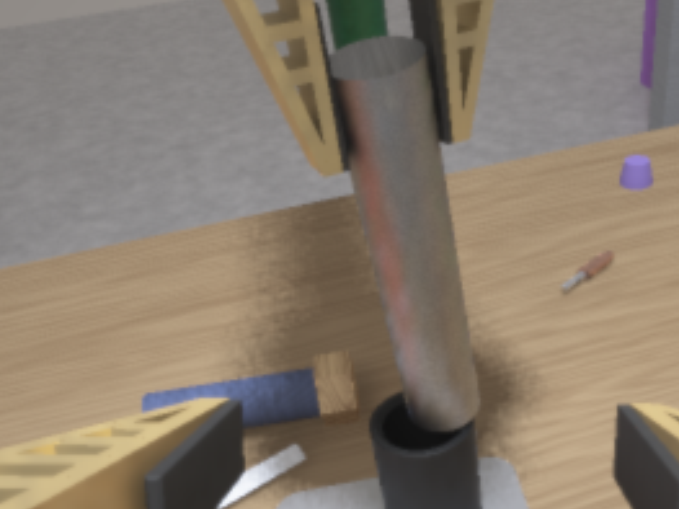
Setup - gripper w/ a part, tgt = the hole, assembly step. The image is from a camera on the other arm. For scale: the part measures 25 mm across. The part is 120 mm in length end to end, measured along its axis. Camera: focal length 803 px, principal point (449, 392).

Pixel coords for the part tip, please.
(443, 404)

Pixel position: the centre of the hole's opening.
(421, 419)

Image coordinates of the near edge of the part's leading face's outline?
(447, 430)

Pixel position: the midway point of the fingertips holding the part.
(390, 151)

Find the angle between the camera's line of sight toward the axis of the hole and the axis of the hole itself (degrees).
50

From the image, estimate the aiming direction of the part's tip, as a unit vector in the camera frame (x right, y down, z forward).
[0.13, 0.71, 0.70]

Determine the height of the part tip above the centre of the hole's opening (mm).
3

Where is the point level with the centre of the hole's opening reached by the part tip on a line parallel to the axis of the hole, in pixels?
(444, 411)

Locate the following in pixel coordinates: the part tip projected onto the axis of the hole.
(420, 412)

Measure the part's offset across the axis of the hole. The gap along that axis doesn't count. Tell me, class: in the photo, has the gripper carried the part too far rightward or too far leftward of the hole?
It has carried it too far rightward.

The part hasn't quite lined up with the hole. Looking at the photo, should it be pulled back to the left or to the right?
It should be pulled back to the left.

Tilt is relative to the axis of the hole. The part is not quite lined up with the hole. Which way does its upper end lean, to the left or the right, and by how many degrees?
To the left, 3°

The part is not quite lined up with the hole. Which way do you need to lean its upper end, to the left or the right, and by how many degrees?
To the right, 3°

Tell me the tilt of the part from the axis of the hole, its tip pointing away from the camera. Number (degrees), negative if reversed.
5

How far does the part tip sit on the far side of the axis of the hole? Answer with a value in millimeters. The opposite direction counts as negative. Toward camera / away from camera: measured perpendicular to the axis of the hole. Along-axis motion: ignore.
2
